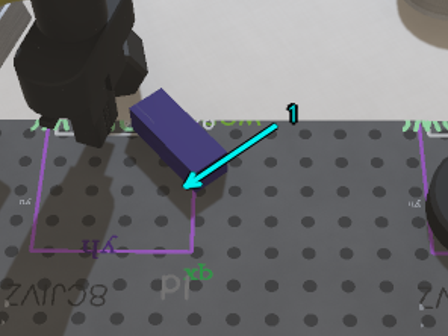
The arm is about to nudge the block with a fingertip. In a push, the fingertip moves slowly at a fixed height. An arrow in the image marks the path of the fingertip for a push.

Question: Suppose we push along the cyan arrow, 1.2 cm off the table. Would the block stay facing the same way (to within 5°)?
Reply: No.

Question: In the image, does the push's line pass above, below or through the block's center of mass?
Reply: Below it

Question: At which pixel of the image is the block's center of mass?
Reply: [178, 139]

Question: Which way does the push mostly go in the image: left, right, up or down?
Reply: left

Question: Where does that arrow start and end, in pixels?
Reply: From [275, 126] to [186, 185]
